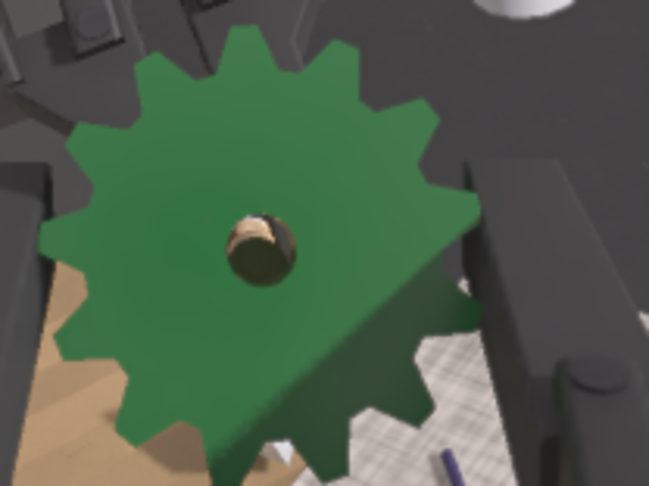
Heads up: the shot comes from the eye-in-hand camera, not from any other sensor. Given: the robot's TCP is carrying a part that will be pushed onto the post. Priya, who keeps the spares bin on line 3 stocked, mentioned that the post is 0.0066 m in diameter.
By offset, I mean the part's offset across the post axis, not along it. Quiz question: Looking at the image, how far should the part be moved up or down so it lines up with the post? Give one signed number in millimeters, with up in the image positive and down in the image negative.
-2 mm
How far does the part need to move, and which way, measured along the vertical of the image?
2 mm toward the bottom
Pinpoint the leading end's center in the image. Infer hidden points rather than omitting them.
[257, 247]
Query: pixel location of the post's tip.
[257, 269]
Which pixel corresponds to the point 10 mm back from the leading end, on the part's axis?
[260, 249]
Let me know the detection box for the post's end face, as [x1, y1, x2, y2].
[225, 236, 288, 301]
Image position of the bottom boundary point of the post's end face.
[257, 301]
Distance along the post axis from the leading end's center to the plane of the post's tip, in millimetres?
Unclear when looking along the axis: about 0 to 7 mm. A side view would settle it.
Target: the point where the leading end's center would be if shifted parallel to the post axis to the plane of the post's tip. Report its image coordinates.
[257, 247]
